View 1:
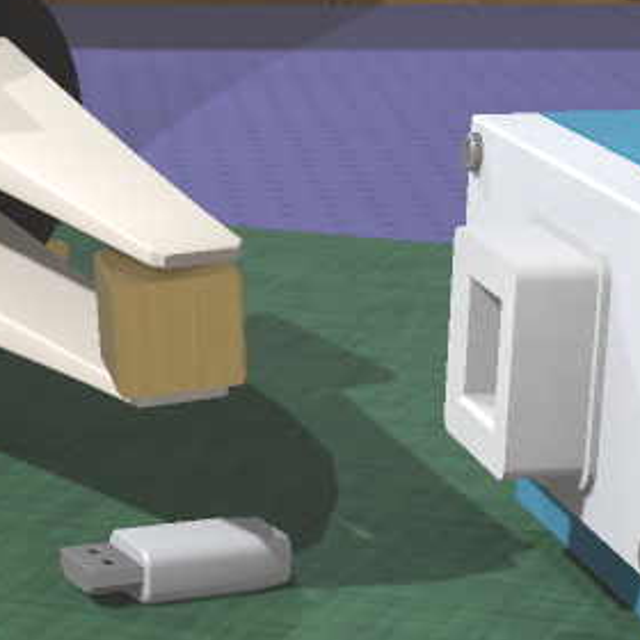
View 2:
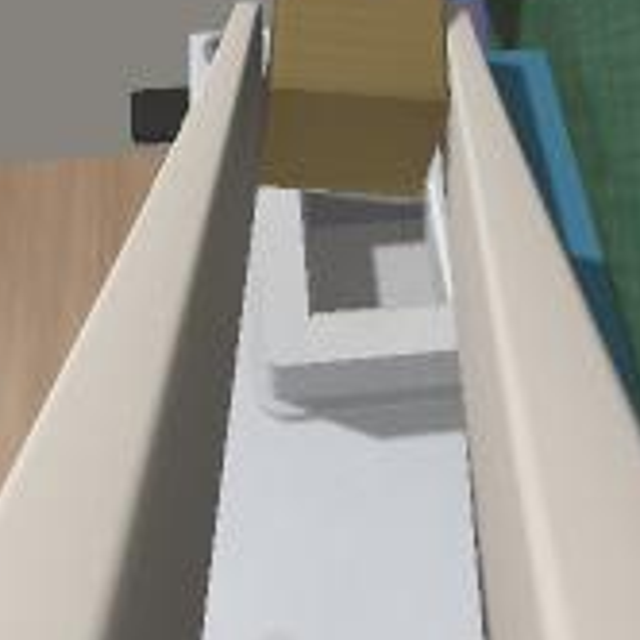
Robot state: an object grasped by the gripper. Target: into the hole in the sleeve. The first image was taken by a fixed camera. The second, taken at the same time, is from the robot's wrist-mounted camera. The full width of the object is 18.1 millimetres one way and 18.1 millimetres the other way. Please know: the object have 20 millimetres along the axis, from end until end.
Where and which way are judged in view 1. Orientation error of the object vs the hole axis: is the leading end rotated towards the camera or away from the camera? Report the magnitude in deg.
1° towards
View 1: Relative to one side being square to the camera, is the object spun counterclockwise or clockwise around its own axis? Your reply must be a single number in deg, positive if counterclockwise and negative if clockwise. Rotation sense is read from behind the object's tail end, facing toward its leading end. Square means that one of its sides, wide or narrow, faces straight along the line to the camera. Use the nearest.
-20
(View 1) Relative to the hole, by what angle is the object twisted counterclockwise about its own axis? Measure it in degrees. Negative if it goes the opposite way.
-6
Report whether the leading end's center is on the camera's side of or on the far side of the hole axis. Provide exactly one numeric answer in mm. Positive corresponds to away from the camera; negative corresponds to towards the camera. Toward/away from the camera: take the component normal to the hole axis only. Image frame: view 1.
3.1
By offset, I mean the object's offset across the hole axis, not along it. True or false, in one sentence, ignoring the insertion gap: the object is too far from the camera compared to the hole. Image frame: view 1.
True, it is too far from the camera.
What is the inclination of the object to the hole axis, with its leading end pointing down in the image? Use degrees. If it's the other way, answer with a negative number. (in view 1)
-5
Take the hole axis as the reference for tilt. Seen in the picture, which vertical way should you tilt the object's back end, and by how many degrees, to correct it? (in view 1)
Up, 5°
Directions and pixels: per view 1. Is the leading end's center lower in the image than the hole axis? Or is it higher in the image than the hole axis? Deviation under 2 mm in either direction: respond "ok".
Higher
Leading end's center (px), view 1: [233, 308]
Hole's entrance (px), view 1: [478, 351]
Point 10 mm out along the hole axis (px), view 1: [416, 353]
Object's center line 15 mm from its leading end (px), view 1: [138, 320]
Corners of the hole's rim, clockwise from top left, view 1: [465, 278], [499, 304], [492, 425], [458, 395]
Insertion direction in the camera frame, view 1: [0.99, -0.05, 0.13]
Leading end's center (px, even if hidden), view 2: [339, 127]
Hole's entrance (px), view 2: [374, 242]
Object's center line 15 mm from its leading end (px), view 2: [357, 48]
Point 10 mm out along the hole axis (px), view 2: [378, 208]
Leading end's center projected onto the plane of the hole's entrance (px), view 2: [331, 277]
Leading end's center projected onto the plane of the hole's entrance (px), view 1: [472, 301]
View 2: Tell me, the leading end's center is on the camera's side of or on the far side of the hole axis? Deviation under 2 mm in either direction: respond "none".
Camera's side
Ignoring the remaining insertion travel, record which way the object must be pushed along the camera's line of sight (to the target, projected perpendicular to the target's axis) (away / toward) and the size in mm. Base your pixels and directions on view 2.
Away, 6.0 mm
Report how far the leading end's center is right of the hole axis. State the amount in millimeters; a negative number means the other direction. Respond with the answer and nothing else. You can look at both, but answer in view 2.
-5.8
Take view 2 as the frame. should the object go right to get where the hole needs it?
yes
